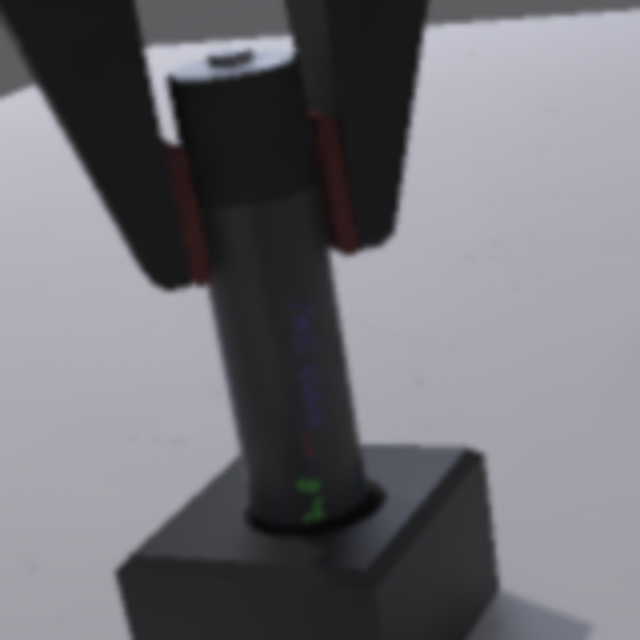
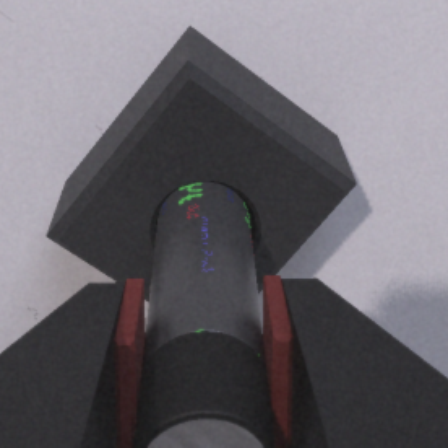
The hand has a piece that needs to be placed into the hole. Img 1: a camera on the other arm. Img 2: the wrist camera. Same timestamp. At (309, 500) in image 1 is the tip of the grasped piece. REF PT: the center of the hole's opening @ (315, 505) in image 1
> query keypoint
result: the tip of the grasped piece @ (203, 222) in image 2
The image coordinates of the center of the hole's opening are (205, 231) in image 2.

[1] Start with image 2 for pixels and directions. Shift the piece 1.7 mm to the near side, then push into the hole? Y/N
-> No. That move goes the wrong way. Move the piece 1.7 mm to the far side. Then guide it straight in.
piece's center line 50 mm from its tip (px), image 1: (231, 64)
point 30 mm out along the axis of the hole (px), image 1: (271, 258)
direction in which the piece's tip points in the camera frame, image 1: [0.13, 0.85, 0.51]
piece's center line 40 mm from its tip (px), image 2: (204, 402)
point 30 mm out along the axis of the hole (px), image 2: (206, 355)
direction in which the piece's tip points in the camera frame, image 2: [-0.06, -0.30, 0.95]
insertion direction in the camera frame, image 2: [-0.06, -0.30, 0.95]
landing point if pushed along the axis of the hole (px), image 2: (203, 222)
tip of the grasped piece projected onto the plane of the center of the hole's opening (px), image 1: (309, 501)
